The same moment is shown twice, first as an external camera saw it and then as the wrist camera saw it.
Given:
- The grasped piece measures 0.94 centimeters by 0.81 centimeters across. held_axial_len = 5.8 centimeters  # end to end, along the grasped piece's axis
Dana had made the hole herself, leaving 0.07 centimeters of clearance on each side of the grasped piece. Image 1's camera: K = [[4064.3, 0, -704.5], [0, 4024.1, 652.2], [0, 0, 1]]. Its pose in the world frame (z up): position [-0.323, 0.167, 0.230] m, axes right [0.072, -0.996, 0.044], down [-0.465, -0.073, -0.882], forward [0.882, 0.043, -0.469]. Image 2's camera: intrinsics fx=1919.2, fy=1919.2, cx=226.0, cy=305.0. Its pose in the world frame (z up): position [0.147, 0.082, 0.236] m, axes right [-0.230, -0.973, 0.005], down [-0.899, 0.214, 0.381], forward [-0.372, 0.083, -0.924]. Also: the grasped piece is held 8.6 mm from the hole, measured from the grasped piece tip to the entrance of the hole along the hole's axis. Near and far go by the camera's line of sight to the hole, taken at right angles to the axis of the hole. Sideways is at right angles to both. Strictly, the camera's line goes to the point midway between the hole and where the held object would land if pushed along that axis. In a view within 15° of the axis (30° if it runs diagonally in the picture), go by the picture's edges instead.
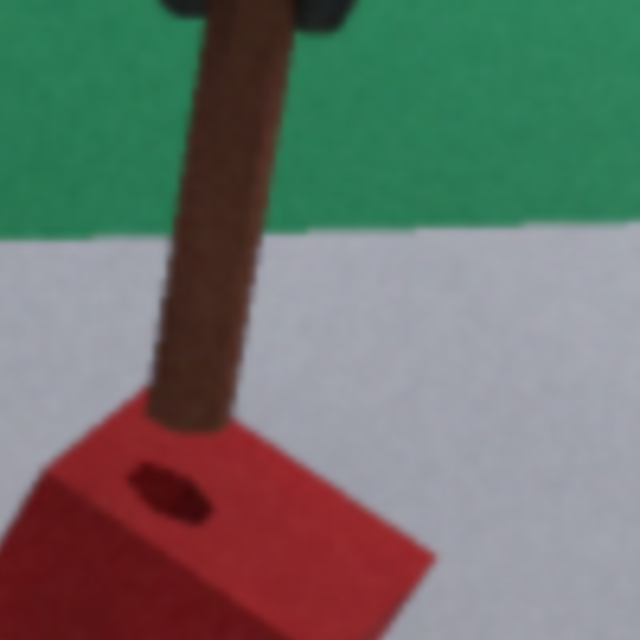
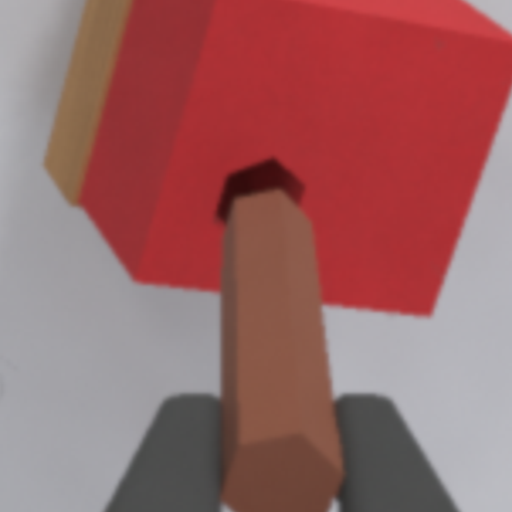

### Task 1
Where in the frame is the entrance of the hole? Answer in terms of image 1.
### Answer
(170, 493)
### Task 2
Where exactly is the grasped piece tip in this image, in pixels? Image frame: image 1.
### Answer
(187, 418)
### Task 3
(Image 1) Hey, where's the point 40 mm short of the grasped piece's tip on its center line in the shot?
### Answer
(244, 64)
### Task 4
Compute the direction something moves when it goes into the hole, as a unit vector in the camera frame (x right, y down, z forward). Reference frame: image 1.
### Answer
[-0.33, 0.72, 0.60]
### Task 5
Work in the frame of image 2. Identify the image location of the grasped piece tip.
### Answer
(266, 231)
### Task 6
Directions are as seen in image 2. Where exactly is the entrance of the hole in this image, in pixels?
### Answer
(259, 203)
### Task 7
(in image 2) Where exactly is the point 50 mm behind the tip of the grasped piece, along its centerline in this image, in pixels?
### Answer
(278, 441)
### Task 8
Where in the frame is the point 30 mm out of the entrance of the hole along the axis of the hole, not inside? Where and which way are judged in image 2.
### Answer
(374, 332)
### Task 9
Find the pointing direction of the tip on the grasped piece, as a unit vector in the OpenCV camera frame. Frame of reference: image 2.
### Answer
[0.00, -0.36, 0.93]
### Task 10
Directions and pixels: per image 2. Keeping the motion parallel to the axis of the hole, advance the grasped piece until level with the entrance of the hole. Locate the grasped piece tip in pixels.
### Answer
(237, 197)
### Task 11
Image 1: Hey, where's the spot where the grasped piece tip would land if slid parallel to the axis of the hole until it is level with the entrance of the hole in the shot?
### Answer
(150, 478)
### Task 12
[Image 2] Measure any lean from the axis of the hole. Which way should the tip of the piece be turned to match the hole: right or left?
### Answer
Left
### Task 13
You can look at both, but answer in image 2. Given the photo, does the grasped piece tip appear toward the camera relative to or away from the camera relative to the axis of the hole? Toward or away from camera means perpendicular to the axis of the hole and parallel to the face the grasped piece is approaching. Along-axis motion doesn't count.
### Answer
Toward
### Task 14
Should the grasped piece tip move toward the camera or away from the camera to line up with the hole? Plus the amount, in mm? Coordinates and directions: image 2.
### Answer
Away, 2 mm
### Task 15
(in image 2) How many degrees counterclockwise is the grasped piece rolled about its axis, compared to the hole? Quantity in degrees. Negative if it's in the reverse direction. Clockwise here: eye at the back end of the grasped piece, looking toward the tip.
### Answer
-1.7
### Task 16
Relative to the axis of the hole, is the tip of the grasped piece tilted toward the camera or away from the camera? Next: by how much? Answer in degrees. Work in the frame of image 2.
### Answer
Away, 18.0 degrees
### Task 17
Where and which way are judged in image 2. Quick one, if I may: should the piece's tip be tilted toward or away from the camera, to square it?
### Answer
Toward
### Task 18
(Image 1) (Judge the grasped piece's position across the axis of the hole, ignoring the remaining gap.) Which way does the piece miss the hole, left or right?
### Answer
left
